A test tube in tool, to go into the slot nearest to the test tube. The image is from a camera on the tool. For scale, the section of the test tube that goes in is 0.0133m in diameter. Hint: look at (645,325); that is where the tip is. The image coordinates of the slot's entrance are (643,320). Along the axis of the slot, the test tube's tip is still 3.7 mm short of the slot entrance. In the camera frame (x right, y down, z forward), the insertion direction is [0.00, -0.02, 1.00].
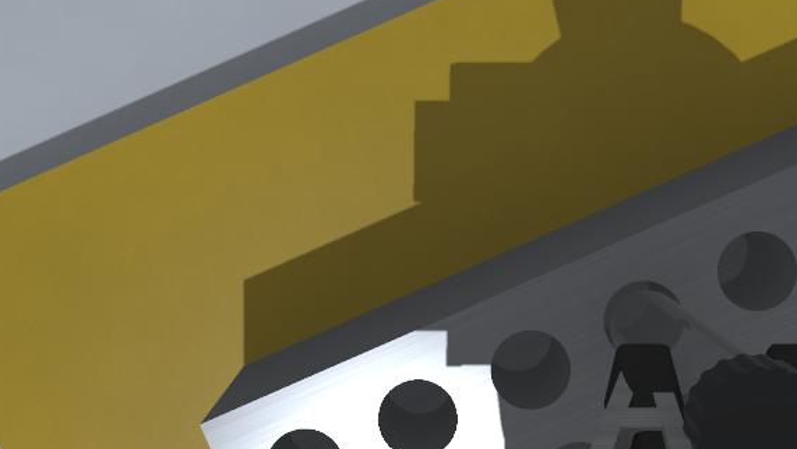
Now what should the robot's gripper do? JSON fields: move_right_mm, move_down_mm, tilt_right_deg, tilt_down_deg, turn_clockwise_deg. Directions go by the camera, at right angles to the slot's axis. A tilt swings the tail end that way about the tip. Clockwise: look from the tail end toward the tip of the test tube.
{"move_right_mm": 0.6, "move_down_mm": -0.1, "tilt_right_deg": 0, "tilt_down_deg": 0, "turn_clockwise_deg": 0}
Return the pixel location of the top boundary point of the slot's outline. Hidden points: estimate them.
(644,280)
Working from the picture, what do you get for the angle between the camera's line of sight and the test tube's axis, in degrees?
19.0 deg
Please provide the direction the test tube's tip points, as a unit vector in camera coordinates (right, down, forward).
[0.00, -0.02, 1.00]
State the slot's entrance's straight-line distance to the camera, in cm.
16.8 cm
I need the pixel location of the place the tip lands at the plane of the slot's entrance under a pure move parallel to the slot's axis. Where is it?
(640,321)
